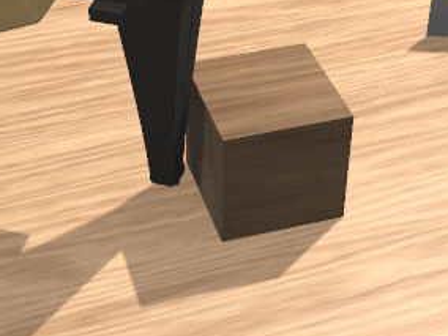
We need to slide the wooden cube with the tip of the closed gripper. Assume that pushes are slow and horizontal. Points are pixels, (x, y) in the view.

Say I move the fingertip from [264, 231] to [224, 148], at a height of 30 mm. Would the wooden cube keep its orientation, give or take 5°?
No
